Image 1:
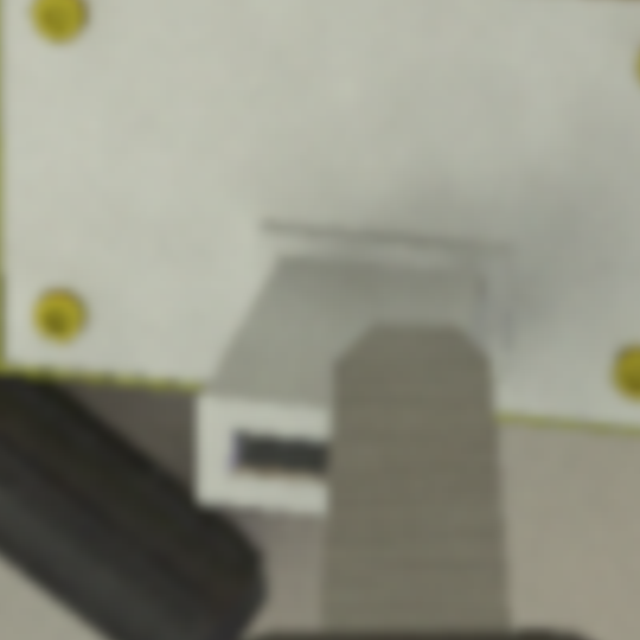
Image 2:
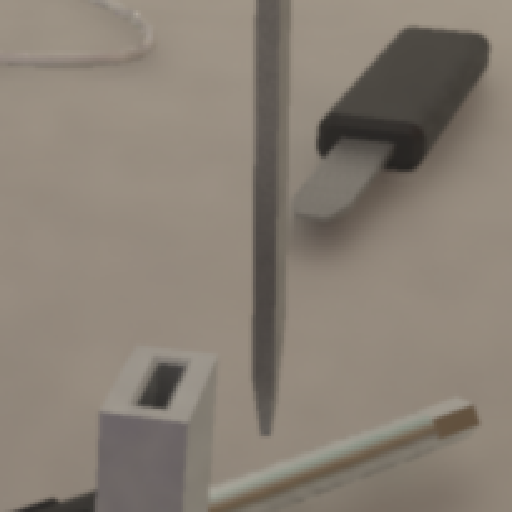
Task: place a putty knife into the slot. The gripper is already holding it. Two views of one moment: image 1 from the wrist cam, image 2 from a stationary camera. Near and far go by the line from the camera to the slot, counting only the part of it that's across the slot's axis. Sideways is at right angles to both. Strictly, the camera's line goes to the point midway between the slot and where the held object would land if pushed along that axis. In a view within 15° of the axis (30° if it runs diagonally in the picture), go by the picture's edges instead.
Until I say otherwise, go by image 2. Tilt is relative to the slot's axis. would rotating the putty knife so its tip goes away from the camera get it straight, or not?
no
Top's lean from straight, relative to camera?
8° toward the camera.
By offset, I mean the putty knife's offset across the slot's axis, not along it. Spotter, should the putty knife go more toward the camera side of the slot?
No
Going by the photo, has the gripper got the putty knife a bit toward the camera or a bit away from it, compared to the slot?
A bit toward the camera, 8.8 mm.
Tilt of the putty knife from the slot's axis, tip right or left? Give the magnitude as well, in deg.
Right, 3 degrees
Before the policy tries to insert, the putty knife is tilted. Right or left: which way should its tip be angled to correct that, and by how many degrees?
Left, 3 degrees
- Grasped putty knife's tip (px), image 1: (413, 329)
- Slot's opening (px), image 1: (314, 460)
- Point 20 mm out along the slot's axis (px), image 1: (264, 575)
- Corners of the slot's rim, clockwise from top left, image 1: (235, 435), (394, 451), (393, 486), (235, 470)
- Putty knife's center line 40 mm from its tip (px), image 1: (415, 589)
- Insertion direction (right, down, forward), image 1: [0.15, -0.37, 0.92]
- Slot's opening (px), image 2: (160, 382)
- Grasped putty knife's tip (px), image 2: (268, 418)
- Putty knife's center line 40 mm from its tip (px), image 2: (273, 32)
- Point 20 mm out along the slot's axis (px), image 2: (170, 194)
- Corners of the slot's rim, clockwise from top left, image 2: (158, 358), (185, 361), (163, 407), (134, 403)
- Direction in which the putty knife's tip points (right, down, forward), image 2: [0.09, 0.87, 0.49]
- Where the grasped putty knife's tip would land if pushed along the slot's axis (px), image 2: (268, 424)
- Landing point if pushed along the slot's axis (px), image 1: (414, 326)
